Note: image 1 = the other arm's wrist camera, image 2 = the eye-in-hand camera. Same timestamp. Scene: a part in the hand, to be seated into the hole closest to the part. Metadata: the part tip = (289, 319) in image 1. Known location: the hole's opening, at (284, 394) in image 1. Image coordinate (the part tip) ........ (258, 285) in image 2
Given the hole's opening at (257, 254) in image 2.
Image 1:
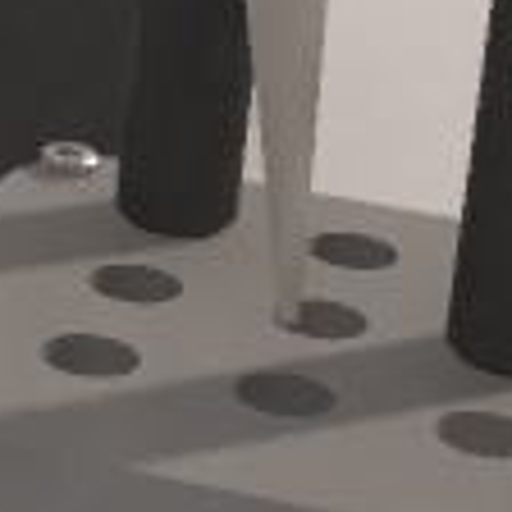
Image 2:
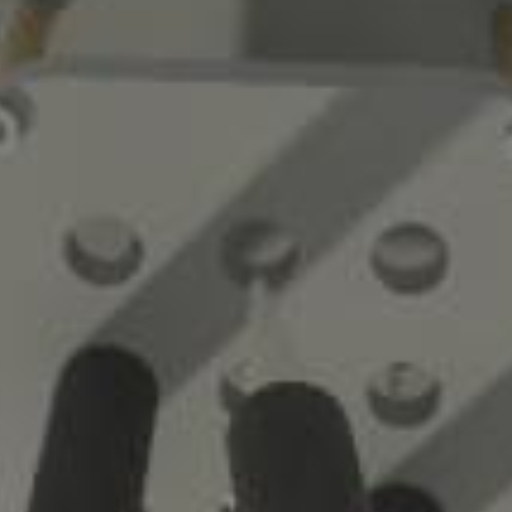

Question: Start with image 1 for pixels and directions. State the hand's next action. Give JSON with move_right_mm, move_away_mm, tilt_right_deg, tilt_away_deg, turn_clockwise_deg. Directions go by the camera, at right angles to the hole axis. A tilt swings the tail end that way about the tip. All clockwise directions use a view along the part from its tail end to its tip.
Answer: {"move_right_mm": 0.3, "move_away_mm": -0.5, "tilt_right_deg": 7, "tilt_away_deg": 4, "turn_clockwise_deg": 0}
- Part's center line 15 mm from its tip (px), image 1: (288, 159)
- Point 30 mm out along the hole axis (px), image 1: (323, 68)
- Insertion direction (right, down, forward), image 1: [-0.06, 0.95, 0.32]
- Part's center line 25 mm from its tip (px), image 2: (276, 375)
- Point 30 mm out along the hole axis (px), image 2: (247, 380)
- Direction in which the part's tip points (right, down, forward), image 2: [-0.13, -0.46, 0.88]
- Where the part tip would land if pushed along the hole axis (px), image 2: (260, 258)
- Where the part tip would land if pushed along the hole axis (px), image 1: (280, 391)
